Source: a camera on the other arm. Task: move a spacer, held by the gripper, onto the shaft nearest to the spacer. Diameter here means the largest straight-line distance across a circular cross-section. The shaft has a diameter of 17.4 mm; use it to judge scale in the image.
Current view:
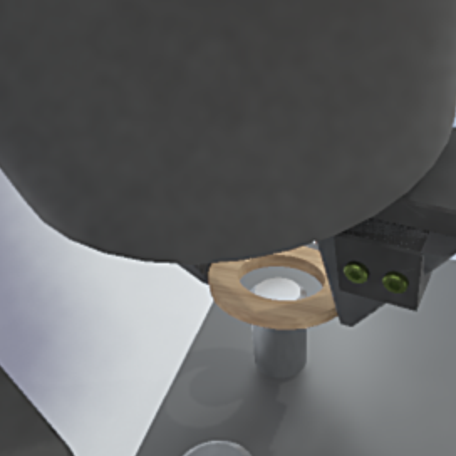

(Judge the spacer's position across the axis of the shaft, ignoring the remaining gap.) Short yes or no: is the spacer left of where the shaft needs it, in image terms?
No
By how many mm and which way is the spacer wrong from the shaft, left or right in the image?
1.1 mm right
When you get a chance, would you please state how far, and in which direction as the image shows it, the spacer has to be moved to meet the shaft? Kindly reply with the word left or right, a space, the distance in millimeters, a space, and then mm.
left 1.1 mm
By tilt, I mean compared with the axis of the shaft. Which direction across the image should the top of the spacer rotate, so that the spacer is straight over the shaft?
Left
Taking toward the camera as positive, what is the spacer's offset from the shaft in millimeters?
2.0 mm
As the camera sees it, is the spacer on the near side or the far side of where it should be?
the near side
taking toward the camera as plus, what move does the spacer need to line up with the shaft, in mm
-2.0 mm
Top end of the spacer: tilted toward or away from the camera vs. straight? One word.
away
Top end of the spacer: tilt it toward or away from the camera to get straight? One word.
toward
